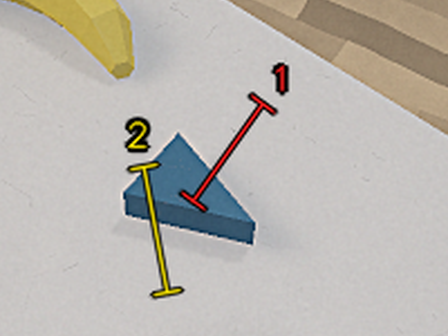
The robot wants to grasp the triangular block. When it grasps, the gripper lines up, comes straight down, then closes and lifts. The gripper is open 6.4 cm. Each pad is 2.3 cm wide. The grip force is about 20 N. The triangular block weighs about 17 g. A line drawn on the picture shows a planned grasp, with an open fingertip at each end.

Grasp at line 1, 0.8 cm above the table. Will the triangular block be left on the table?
Yes
